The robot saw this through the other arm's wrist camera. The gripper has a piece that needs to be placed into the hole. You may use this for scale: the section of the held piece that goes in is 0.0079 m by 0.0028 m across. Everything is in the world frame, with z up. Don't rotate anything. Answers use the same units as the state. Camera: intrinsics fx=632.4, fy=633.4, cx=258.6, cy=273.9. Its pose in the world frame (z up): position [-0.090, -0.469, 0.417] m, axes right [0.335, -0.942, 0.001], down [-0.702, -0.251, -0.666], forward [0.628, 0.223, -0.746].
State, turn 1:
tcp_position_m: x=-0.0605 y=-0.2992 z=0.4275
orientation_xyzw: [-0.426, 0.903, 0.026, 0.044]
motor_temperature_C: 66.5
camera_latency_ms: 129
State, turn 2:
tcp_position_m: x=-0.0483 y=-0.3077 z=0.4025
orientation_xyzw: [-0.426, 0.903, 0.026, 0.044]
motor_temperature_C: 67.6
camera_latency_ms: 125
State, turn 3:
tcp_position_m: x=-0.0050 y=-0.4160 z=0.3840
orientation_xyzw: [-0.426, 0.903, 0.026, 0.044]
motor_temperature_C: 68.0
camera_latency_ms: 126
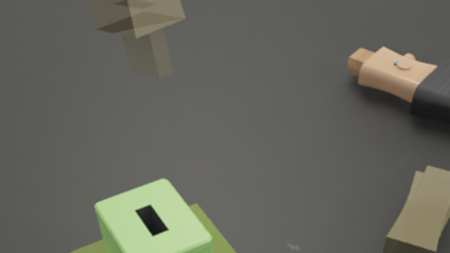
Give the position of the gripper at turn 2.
x=-0.0483 y=-0.3077 z=0.4025
